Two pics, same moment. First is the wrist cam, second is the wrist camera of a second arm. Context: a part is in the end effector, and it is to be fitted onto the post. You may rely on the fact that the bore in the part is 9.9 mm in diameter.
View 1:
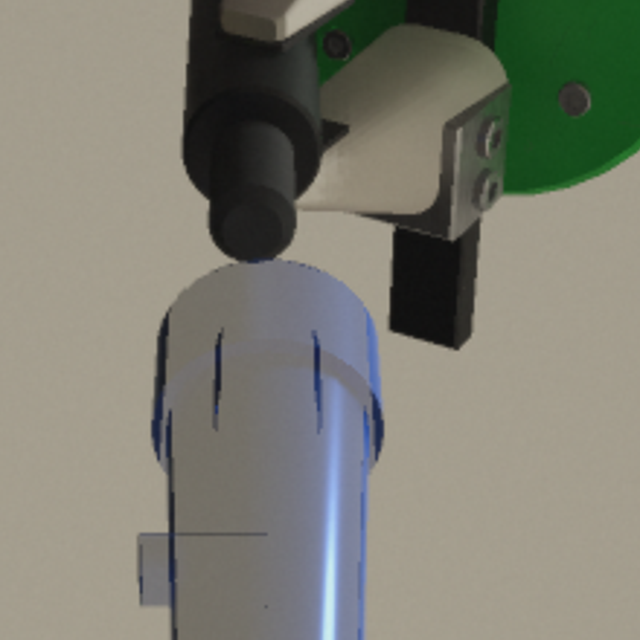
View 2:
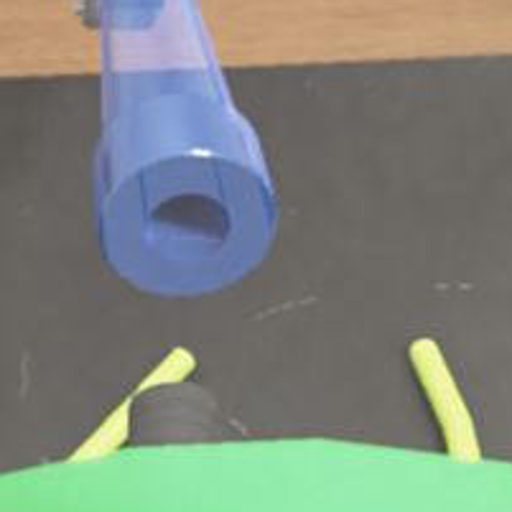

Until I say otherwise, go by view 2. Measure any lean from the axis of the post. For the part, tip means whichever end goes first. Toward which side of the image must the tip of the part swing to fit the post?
Left
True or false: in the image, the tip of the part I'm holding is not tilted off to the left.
True
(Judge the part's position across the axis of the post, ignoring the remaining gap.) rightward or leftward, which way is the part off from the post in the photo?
rightward
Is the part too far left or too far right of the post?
right
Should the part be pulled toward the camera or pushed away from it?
pushed
